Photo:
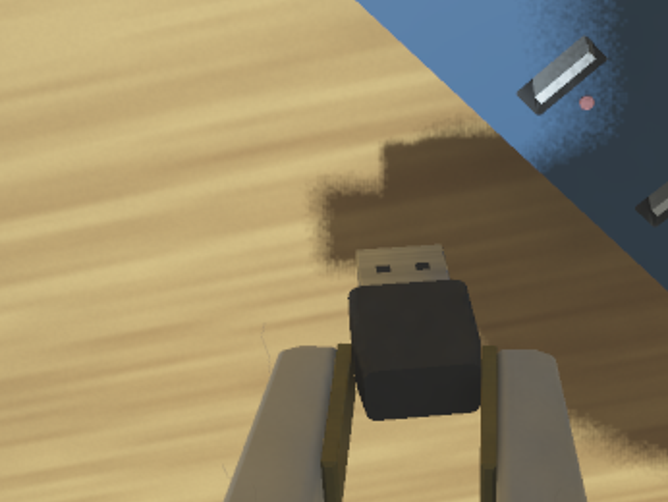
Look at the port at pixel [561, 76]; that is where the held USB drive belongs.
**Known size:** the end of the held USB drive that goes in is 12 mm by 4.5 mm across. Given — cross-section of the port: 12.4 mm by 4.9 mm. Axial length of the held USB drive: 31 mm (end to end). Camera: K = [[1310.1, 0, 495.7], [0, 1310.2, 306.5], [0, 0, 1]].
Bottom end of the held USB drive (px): (399, 260)
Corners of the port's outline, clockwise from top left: (514, 93), (584, 34), (608, 58), (538, 117)
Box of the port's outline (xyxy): [514, 34, 608, 117]
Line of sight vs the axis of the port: 27.4°
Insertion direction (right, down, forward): [-0.05, -0.60, 0.80]
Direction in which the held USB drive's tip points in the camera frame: [-0.15, -0.55, 0.82]
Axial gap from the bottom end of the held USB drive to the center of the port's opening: 7.1 mm
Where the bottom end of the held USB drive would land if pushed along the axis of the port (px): (400, 231)
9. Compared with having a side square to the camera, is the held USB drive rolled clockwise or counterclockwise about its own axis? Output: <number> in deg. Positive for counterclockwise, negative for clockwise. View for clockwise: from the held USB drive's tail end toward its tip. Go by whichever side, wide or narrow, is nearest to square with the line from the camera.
-7.2
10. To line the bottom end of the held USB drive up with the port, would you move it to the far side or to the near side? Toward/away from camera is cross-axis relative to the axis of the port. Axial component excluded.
Near side
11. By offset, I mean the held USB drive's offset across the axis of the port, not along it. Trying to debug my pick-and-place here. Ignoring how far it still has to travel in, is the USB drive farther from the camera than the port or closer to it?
Farther
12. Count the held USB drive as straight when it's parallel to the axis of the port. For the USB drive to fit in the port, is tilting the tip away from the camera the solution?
No
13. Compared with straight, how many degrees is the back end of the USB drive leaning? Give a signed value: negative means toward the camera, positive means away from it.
-3.0°
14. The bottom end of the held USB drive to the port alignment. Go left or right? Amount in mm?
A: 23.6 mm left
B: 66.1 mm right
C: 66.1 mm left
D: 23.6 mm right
D
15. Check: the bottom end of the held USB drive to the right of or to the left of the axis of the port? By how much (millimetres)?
Left, 23.6 mm
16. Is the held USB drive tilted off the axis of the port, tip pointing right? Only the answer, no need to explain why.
No
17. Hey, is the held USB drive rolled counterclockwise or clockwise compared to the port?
Clockwise
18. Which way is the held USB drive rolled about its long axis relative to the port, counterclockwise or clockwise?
Clockwise
